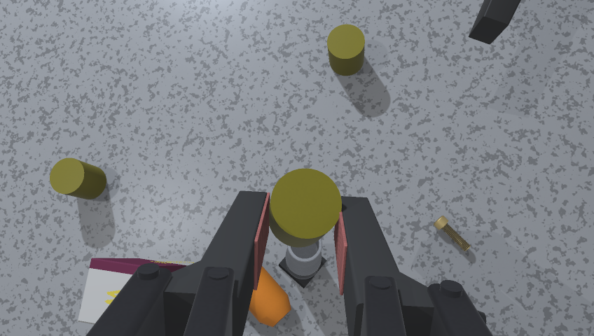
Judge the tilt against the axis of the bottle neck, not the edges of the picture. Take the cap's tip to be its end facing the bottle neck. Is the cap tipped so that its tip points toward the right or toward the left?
Its tip points toward the left.
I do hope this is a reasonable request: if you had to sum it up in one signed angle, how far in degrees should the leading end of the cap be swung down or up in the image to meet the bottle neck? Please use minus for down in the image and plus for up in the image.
-4°
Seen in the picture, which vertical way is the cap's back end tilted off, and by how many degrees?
Down, 4°
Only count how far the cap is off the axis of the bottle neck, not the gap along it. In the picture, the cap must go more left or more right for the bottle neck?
More right
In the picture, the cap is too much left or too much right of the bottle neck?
Too much left
